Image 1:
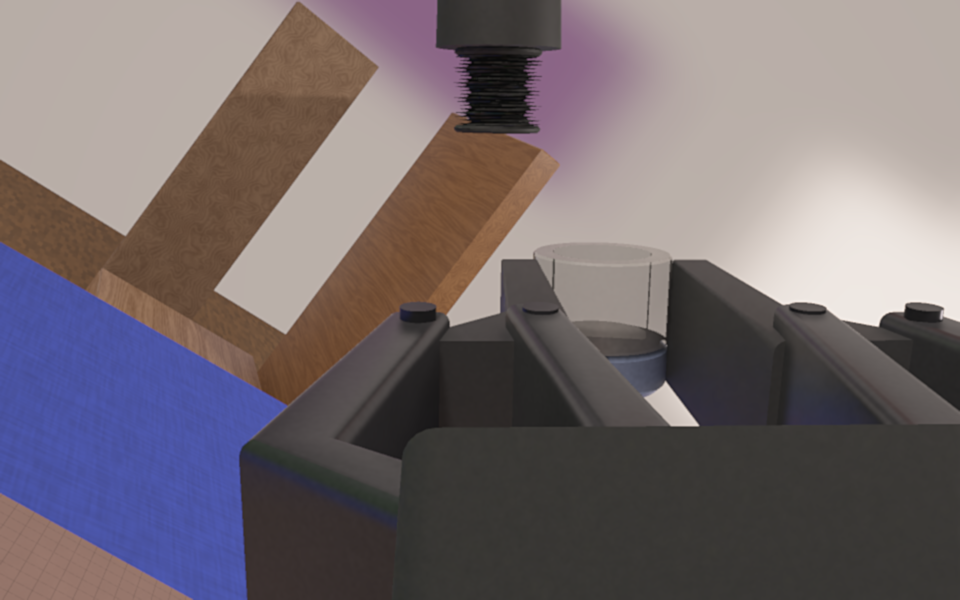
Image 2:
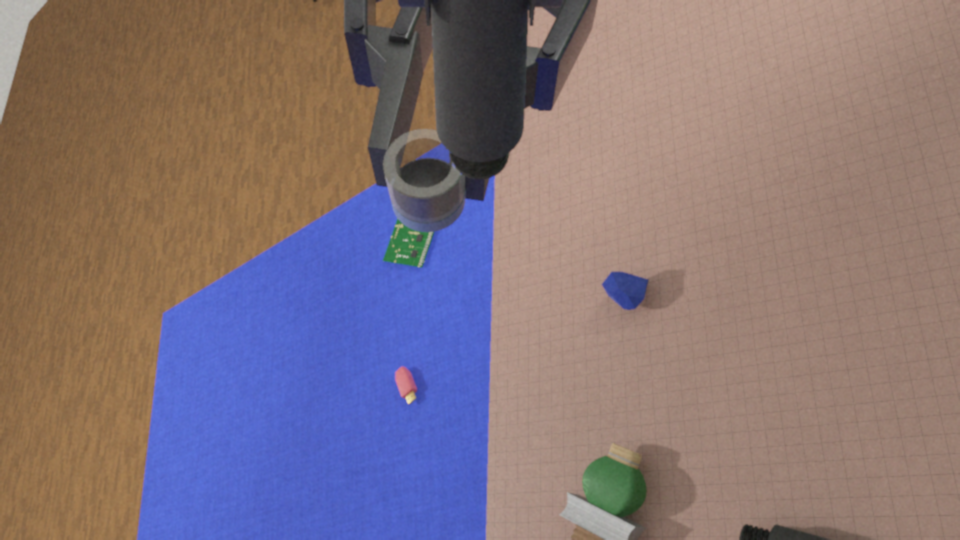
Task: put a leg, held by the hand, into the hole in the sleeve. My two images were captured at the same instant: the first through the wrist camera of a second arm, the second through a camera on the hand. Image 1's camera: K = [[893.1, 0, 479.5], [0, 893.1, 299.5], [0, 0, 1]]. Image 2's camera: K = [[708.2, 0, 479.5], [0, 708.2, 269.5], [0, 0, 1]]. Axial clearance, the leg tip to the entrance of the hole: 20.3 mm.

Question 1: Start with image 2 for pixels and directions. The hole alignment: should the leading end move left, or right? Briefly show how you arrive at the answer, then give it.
Leading end at [480, 155], hole at [423, 162]
Gap along the axis ≈ 20.3 mm
Pushed straight in, it lands at [480, 192]
Its miss has a component of 54.0 px right
Scale that way ≈ 3.36 px/mm
Offset = 54.0 / 3.36 = 16.1 mm
Answer: left
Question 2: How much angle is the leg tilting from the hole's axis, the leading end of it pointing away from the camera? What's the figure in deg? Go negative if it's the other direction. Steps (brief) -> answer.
Leading end at [480, 155]
50 mm back along its center line: [480, 22]
If it were straight, that would be at [480, 22]
The difference has a component of 0.0 px towards the camera
At about 3.87 px/mm, that's 0.0 / 3.87 = 0.0 mm
Its tail end leans asin(0.0 / 50) = 0° that way
Answer: 0
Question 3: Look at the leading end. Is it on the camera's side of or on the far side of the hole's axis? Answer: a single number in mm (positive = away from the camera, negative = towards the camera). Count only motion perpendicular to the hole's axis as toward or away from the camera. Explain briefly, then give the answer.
Image 2: leading end at [480, 155], hole at [423, 162]
Image 1: leading end at [497, 132], hole at [602, 252]
Let g be the gap along the axis, d the offset away from image 2's camera, and s the offset to the right in image 2
s ≈ 16.1 mm
In image 2 it looks -0.1 mm out along the axis: 0.53 g + 0.85 d - 0.06 s = -0.1
In image 1 it looks 20.7 mm out along the axis: 0.99 g - 0.14 d - 0.07 s = 20.7
Solving: g = 20.4 mm, d = -11.7 mm
Answer: -11.7
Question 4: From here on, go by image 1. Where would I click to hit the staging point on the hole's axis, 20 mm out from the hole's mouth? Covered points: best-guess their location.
[607, 137]
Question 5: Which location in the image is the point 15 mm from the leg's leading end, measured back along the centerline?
[498, 45]
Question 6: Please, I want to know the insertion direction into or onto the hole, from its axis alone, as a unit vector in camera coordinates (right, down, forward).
[-0.01, 0.98, 0.21]
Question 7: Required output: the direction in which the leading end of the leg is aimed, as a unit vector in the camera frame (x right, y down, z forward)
[-0.01, 0.98, 0.21]
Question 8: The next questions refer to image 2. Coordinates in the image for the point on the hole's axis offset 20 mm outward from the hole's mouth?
[418, 123]
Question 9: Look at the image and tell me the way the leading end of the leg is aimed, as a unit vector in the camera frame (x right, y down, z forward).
[0.00, 0.39, 0.92]
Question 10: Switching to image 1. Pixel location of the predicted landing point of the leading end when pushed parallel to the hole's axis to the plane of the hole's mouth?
[495, 245]
